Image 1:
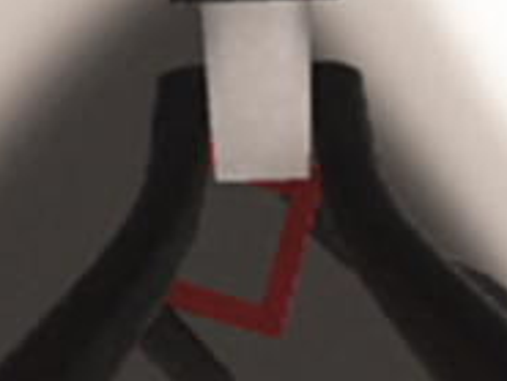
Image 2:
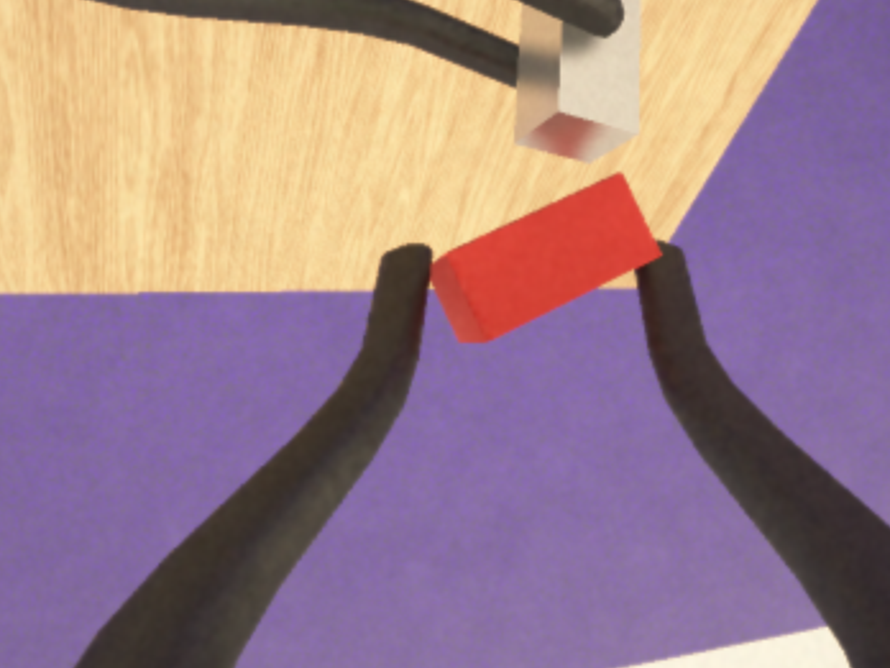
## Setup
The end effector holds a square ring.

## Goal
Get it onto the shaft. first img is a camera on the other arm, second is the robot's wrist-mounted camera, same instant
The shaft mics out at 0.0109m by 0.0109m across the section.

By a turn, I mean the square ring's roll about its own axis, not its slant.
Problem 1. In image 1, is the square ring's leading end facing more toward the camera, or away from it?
Toward
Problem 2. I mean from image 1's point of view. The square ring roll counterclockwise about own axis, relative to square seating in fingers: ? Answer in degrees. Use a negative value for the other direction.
14
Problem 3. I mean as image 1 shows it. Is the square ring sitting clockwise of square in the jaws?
No
